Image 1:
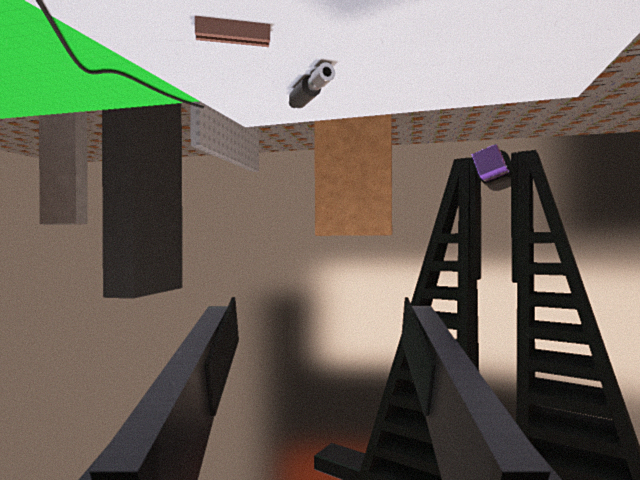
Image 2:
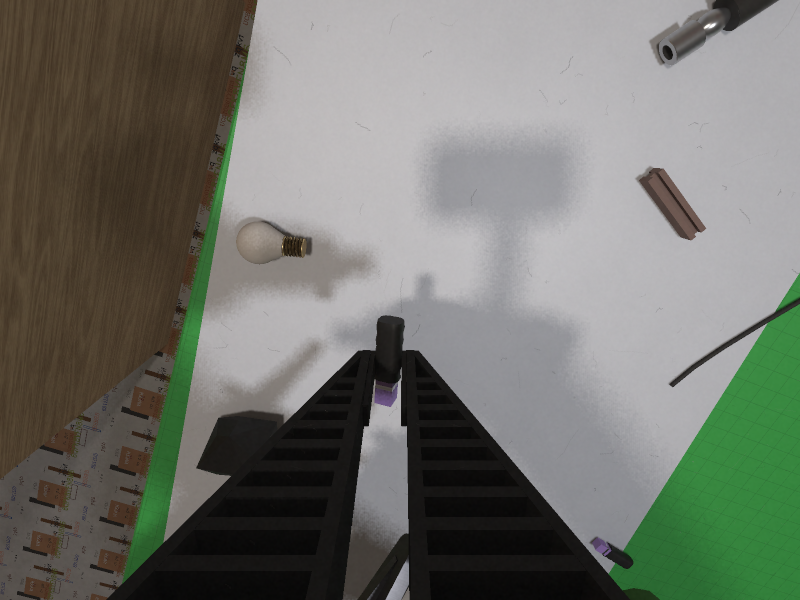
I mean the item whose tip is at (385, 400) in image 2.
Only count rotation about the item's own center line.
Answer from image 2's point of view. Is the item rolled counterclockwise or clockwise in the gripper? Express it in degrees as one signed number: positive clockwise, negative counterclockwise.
+18.7
